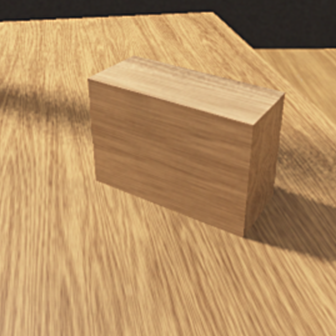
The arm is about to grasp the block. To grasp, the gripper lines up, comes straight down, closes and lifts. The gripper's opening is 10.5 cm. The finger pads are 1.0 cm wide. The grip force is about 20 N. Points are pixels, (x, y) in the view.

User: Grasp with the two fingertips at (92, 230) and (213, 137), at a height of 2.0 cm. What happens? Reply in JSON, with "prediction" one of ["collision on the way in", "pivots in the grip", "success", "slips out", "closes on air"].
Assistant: {"prediction": "success"}
